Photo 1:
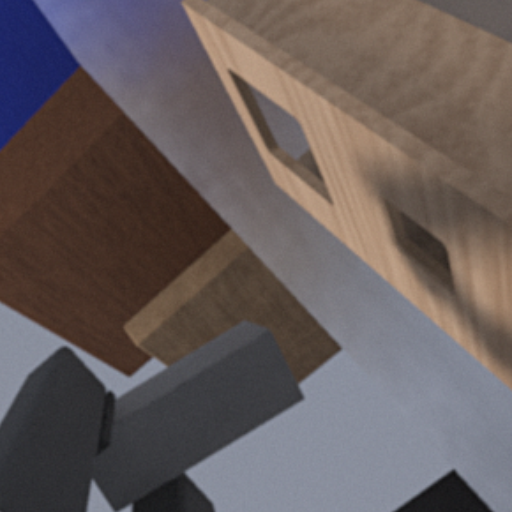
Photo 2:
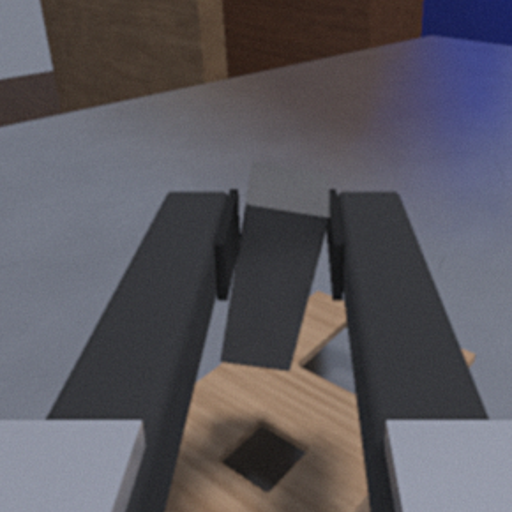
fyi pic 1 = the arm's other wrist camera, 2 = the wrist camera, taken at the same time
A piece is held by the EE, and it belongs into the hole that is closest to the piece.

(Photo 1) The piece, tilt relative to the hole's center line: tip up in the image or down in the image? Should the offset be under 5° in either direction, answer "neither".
down

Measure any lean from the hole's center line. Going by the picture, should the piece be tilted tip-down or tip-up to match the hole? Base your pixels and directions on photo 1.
tip-up

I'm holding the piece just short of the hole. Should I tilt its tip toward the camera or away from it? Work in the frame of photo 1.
Toward the camera.

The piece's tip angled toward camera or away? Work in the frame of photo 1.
away
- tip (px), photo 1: (273, 358)
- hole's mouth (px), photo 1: (417, 246)
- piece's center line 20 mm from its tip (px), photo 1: (193, 406)
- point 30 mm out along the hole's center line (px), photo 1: (295, 345)
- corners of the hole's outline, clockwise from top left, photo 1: (379, 195), (444, 245), (454, 294), (395, 246)
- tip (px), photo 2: (257, 340)
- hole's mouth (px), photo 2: (263, 452)
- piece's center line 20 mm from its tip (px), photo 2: (270, 280)
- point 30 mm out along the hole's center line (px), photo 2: (258, 363)
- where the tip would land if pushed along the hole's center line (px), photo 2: (264, 445)
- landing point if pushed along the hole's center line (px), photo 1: (411, 244)
